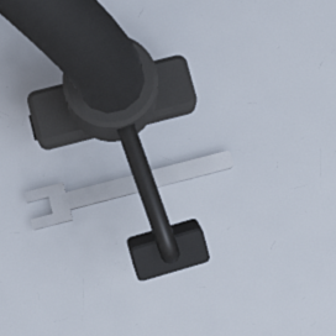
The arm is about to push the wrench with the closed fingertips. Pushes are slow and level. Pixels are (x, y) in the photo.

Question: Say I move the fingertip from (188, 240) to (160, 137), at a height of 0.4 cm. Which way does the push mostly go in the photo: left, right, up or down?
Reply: up

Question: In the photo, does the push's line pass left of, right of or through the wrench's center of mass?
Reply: Right of it

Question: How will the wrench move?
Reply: It slides, and turns counterclockwise by about 30° (seen from above).
